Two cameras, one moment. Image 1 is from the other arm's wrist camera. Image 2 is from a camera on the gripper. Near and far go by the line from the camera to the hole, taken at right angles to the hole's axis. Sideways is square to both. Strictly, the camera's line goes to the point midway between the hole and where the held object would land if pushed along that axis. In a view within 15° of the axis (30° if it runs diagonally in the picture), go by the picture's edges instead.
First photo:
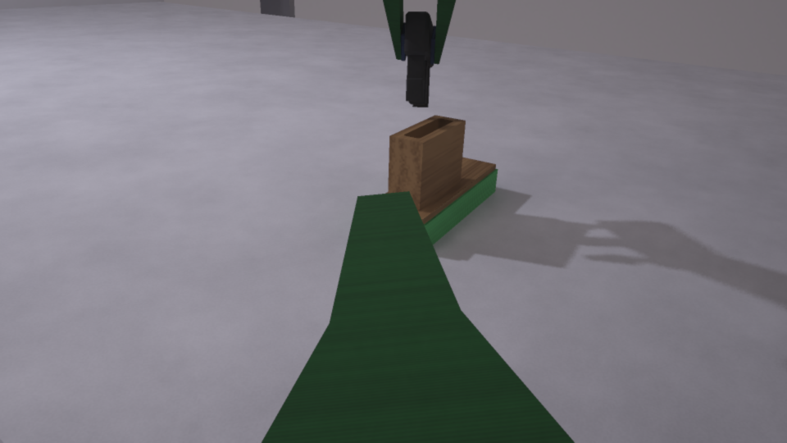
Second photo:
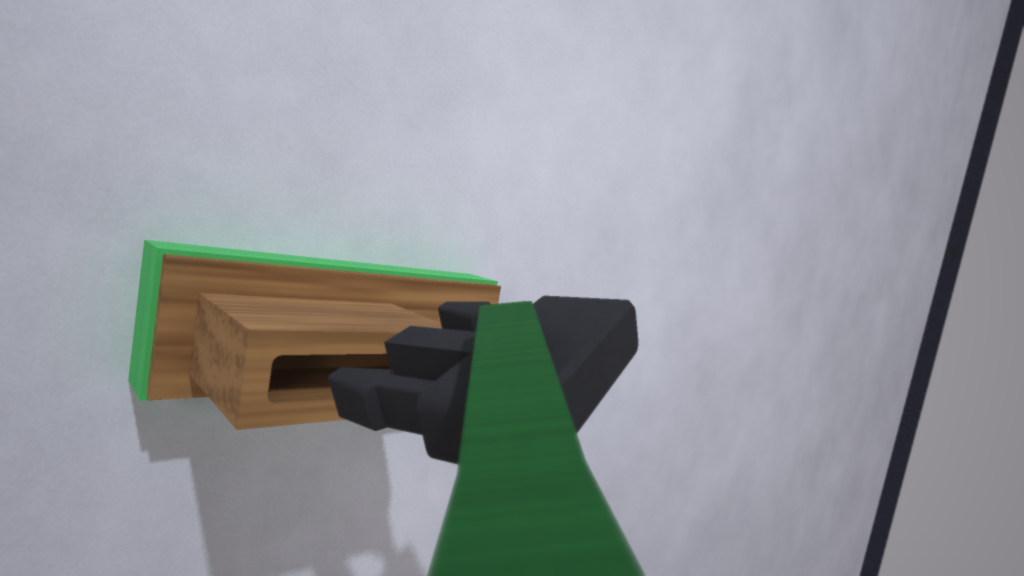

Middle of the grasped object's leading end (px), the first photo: (417, 104)
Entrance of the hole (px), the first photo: (429, 127)
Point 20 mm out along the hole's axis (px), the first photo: (432, 86)
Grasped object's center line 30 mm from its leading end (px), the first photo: (420, 40)
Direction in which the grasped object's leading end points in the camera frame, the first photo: [-0.04, 0.99, 0.12]
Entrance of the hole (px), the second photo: (366, 375)
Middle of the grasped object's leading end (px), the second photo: (400, 353)
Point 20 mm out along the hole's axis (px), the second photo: (420, 409)
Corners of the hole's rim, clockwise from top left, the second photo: (273, 355), (446, 352), (440, 391), (266, 403)
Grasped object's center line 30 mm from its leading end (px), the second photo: (544, 371)
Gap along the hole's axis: 10.4 mm
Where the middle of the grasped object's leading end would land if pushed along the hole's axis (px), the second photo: (372, 339)
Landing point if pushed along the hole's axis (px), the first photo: (416, 125)
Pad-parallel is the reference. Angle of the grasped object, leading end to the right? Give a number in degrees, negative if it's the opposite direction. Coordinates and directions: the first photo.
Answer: 5.1
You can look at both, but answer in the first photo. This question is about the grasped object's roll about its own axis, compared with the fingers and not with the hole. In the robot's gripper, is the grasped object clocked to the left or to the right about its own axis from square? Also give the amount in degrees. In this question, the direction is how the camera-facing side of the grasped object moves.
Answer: Left, 1.4°
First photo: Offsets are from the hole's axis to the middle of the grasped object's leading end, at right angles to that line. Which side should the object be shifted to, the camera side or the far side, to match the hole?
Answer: The camera side, 3.6 mm.
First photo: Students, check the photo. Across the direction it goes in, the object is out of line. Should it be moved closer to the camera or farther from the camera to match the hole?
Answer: Closer
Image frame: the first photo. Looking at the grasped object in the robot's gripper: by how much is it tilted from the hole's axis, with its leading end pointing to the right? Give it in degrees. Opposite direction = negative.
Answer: 0.4
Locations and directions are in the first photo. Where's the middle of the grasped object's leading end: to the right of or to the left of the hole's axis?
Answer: Left
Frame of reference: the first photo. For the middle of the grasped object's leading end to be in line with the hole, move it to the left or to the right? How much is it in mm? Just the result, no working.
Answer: Right, 6.5 mm
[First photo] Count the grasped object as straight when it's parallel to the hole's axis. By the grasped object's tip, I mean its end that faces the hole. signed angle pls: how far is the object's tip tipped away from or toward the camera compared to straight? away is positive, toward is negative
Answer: -18.9°
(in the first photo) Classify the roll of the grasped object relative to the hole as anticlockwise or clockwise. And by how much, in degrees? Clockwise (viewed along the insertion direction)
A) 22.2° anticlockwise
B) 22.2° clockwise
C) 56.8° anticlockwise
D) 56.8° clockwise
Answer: A
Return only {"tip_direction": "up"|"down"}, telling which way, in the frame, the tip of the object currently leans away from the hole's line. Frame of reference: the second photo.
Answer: {"tip_direction": "down"}
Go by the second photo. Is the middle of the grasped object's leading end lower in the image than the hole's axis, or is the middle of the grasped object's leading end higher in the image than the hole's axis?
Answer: Higher
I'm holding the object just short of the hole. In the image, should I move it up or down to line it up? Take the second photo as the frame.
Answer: down
